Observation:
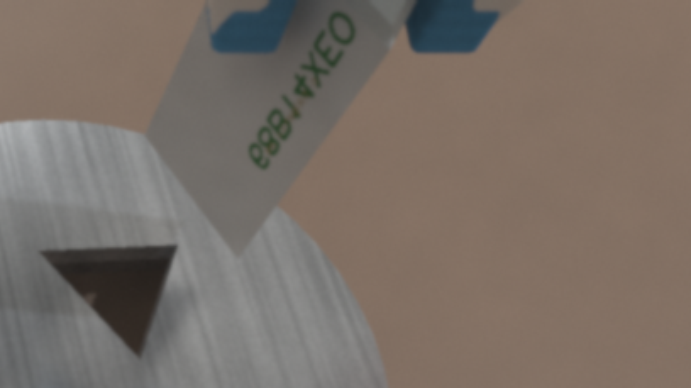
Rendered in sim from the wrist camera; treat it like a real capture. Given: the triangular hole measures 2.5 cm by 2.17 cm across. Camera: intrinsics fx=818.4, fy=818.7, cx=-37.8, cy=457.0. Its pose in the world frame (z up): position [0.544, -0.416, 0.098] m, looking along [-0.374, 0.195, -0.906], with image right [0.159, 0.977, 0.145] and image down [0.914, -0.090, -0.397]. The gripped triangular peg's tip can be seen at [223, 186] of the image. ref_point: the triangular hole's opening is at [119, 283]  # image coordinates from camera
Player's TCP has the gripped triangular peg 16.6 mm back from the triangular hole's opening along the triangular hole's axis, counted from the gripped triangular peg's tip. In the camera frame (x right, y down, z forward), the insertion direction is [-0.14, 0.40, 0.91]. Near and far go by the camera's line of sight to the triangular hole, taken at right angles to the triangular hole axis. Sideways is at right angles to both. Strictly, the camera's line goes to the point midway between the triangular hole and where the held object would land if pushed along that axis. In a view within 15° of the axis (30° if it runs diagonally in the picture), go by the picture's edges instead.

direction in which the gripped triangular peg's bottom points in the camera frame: [-0.14, 0.40, 0.91]
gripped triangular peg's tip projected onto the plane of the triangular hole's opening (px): [180, 255]
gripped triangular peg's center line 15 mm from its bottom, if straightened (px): [271, 109]
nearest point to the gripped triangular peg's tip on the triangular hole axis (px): [155, 216]
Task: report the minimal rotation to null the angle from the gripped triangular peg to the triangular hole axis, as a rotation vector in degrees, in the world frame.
[0, 0, 0]
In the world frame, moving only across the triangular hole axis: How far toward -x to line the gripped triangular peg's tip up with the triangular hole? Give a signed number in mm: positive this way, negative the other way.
-5
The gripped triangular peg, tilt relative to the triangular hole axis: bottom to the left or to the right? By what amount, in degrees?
0 deg
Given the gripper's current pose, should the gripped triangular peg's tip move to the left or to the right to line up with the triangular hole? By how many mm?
6 mm left
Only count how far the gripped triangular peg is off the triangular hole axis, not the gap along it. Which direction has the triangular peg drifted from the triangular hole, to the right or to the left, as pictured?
It has drifted to the right.
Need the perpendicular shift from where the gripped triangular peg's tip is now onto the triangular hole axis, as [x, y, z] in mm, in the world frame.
[5.1, -12.4, 0.0]
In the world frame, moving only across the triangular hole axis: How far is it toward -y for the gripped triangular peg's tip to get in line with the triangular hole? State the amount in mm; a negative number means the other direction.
12
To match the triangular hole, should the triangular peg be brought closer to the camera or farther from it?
Closer
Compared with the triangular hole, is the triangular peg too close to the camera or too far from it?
Too far
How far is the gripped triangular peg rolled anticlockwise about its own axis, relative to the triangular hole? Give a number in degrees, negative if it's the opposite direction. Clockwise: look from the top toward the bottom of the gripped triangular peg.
-10
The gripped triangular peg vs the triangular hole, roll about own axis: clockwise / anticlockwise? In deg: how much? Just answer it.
10 deg clockwise
